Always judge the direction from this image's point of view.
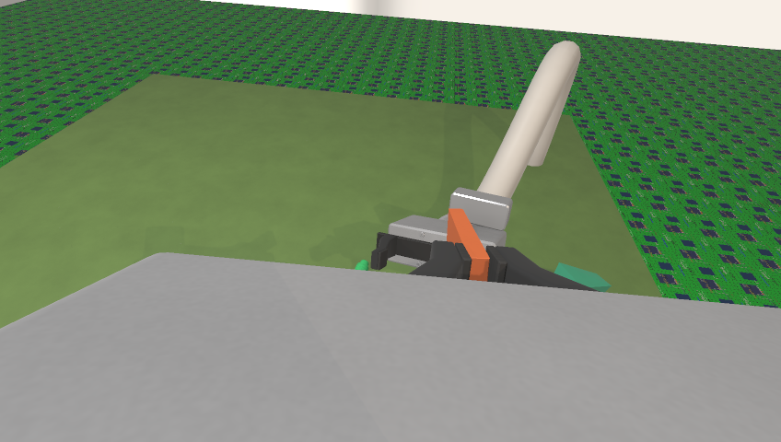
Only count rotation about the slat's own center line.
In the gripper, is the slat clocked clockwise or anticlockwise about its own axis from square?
Anticlockwise
